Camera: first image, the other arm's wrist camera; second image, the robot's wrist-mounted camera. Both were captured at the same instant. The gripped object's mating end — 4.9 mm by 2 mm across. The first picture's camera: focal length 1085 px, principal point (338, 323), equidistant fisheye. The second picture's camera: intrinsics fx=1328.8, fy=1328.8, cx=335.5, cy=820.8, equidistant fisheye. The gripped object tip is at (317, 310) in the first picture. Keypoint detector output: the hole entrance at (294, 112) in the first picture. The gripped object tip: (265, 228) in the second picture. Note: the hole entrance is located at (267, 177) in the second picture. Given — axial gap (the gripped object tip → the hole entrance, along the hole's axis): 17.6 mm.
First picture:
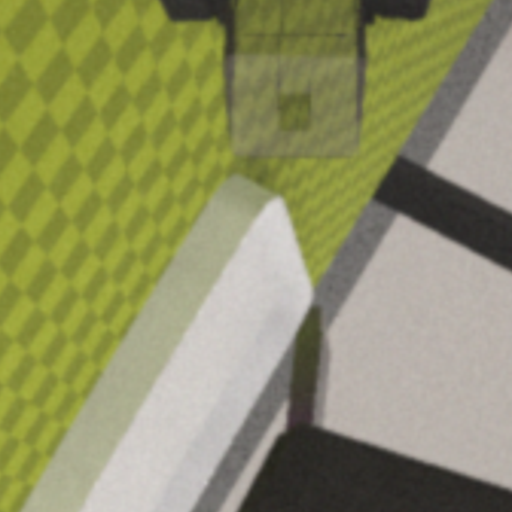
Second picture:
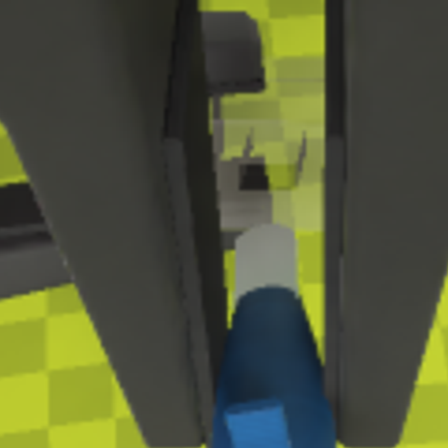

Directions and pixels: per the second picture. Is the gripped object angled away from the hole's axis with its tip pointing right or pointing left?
Left
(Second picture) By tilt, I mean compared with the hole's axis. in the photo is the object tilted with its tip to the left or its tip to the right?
left
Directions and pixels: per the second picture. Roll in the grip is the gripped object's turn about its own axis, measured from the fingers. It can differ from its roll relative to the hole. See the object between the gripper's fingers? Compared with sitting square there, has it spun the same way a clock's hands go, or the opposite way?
It has spun the opposite way to a clock's hands, by 9°.
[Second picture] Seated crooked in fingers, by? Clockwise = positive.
-9°
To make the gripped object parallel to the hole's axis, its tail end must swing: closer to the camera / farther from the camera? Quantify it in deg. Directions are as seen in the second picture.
Closer, 4 deg
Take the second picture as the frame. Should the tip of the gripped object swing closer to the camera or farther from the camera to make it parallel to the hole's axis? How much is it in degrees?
Farther, 4 deg
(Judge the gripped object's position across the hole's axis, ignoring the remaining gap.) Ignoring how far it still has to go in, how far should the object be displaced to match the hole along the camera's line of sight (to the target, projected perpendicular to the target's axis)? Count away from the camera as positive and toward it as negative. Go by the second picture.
+2.4 mm
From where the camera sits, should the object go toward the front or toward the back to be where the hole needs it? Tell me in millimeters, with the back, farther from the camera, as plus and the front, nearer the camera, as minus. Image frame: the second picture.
+2.4 mm
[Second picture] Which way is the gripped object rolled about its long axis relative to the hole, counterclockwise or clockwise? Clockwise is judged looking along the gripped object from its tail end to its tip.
Counterclockwise
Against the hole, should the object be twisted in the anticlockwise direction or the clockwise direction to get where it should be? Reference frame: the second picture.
clockwise
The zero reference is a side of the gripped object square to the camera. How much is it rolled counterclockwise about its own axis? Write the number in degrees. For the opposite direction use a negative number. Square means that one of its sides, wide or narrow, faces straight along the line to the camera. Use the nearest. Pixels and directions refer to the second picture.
9
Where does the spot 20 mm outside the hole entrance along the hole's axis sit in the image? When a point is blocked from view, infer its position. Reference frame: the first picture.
(290, 328)
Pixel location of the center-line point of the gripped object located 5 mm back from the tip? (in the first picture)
(310, 371)
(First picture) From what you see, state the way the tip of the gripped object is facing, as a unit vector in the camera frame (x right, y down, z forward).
[0.10, -0.94, 0.31]
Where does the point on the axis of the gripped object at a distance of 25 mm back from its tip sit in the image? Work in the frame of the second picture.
(271, 402)
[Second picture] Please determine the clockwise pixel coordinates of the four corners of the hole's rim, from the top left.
(238, 164), (296, 164), (296, 190), (238, 189)
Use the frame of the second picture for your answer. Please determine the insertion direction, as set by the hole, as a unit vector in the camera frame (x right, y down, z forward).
[0.06, -0.75, 0.66]
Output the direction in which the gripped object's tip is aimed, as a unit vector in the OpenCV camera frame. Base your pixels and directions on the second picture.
[-0.06, -0.81, 0.58]
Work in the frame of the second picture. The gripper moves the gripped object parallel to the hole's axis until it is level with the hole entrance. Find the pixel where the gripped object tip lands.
(284, 158)
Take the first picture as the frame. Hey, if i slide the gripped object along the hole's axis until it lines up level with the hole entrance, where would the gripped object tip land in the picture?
(318, 124)
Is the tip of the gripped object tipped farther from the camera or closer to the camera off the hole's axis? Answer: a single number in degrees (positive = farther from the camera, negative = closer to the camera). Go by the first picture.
-6
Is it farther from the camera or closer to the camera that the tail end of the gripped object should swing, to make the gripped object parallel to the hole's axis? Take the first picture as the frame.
Closer
